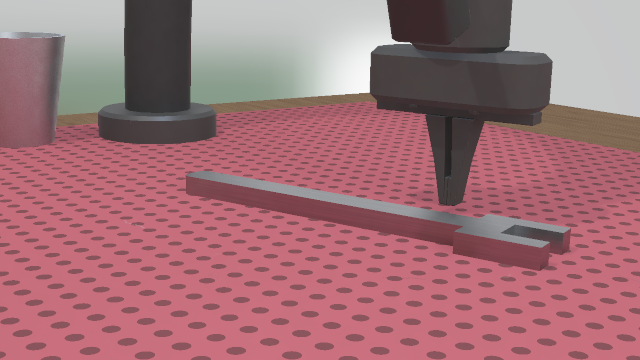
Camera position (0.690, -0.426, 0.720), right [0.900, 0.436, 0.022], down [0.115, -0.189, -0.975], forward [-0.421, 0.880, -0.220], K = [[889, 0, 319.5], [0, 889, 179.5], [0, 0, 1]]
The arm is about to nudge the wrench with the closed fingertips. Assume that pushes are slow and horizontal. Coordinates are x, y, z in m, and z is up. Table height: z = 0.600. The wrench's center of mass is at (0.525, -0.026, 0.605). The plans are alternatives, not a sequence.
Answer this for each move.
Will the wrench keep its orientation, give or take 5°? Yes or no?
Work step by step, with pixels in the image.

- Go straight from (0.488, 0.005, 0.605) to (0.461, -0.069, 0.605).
Center of mass: (368, 214)
Path: (327, 192) to (213, 216)
Looking along the push, its line passes 0.046 m right of the center of mass.
Pushing on the right turns it counterclockwise.
Answer: No

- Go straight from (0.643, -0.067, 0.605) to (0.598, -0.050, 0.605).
Center of mass: (368, 214)
Path: (596, 274) to (497, 247)
Looking along the push, its line passes 0.003 m right of the center of mass.
That leaves almost no lever to turn it.
Answer: Yes

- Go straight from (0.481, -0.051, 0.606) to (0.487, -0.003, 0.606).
Center of mass: (368, 214)
Path: (266, 212) to (320, 194)
Looking along the push, its line passes 0.041 m left of the center of mass.
Pushing on the left turns it clockwise.
Answer: No
